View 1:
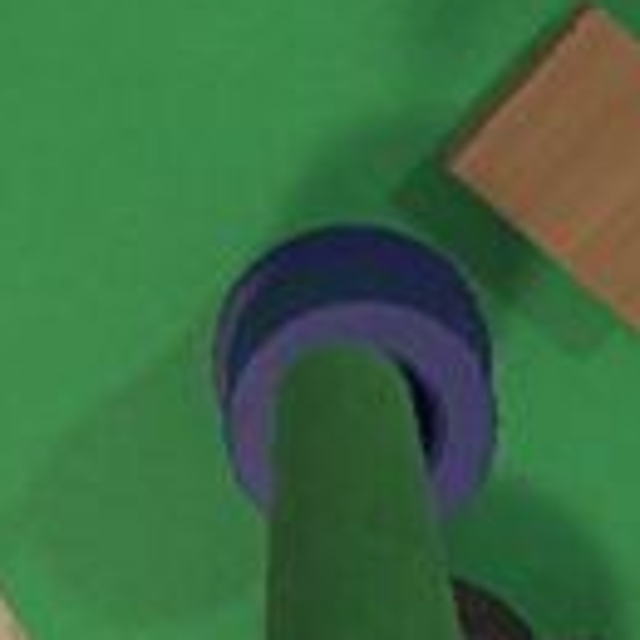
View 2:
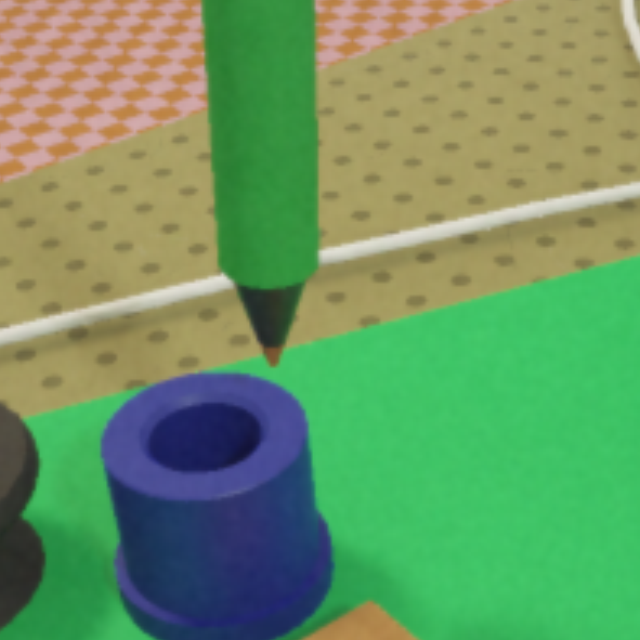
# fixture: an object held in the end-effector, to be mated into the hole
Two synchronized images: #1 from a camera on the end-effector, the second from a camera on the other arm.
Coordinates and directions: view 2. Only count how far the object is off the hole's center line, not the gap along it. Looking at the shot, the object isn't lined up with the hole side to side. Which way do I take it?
Left
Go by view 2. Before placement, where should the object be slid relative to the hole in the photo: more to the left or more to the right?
It should be slid more to the left.
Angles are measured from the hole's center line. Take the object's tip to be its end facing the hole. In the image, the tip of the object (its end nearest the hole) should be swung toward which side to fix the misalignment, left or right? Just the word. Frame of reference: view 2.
right
